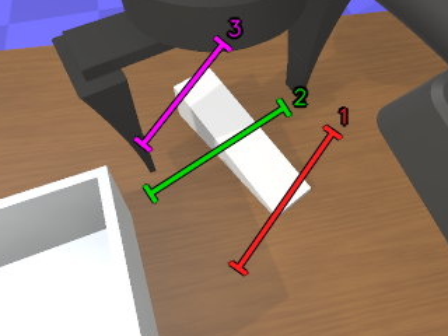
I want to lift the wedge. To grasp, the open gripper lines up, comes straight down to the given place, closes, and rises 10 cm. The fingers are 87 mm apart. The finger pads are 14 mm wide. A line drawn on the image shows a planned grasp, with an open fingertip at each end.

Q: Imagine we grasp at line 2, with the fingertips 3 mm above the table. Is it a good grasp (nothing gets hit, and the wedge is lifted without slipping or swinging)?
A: Yes
